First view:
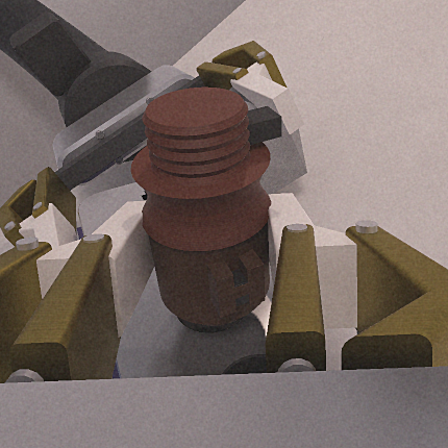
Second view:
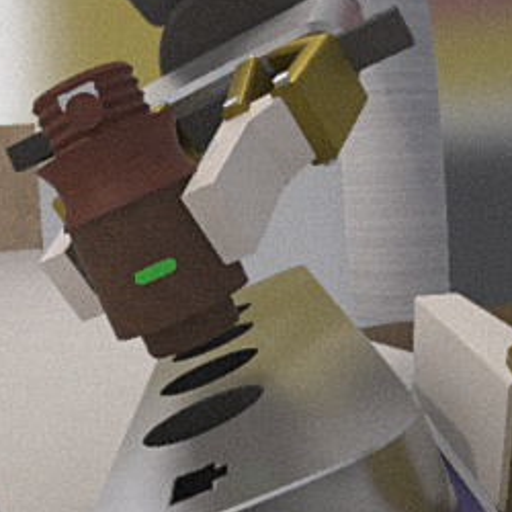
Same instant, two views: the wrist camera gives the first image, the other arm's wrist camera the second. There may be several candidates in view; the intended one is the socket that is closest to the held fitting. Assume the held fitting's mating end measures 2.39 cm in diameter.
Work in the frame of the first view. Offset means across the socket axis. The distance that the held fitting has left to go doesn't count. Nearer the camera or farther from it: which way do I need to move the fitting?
Farther from it.

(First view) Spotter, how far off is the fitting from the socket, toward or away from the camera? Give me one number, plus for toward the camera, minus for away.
+5.5 mm

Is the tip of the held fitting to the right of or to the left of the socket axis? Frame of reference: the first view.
Right

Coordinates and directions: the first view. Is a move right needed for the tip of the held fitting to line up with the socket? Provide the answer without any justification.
No
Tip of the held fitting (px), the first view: (216, 297)
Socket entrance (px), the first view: (211, 302)
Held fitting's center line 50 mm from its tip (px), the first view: (201, 165)
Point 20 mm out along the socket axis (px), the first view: (206, 258)
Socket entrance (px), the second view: (208, 371)
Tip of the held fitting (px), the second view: (196, 338)
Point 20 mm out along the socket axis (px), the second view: (173, 295)
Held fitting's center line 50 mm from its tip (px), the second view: (109, 149)
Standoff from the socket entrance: 7.6 mm
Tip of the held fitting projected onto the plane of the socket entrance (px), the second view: (209, 366)
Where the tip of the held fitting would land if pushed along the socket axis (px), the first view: (218, 314)
